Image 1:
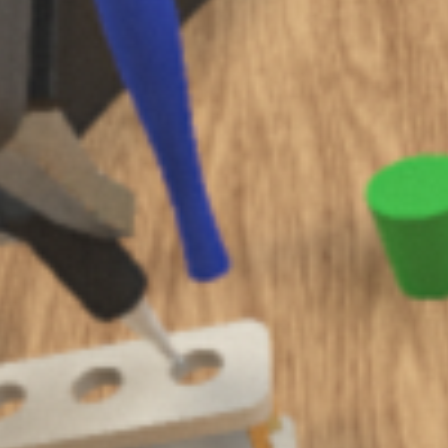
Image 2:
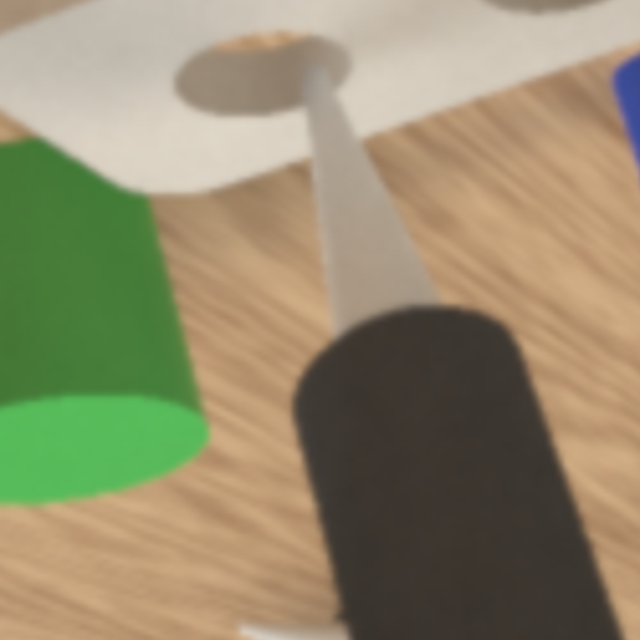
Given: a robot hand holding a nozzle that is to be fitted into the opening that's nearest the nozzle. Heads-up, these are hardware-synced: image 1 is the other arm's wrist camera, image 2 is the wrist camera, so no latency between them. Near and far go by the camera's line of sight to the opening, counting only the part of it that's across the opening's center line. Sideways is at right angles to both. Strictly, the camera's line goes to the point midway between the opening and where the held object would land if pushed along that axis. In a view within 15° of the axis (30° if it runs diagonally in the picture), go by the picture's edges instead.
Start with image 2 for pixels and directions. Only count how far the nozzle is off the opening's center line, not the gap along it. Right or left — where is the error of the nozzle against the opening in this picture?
Right

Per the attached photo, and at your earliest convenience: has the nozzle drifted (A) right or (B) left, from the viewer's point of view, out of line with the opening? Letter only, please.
A

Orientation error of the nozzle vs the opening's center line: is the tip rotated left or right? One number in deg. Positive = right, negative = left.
-5.5

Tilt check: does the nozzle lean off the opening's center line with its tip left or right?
Left

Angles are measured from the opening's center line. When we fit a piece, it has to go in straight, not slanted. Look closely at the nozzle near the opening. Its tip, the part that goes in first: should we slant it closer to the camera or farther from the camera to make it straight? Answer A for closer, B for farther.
A

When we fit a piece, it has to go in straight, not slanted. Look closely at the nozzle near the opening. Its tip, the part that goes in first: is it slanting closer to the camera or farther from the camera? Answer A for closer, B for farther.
B
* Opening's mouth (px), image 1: (196, 367)
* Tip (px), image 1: (181, 364)
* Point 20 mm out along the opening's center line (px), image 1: (175, 301)
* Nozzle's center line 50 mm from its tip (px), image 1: (77, 246)
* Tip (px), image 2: (312, 72)
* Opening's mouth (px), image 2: (263, 75)
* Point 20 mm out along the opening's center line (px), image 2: (296, 317)
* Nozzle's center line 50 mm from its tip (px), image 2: (475, 607)
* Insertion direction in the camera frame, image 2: [-0.18, -0.84, 0.52]
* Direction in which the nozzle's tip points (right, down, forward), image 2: [-0.27, -0.60, 0.76]
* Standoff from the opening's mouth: 0.5 mm
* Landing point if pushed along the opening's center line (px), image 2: (311, 66)
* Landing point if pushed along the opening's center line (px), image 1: (182, 366)
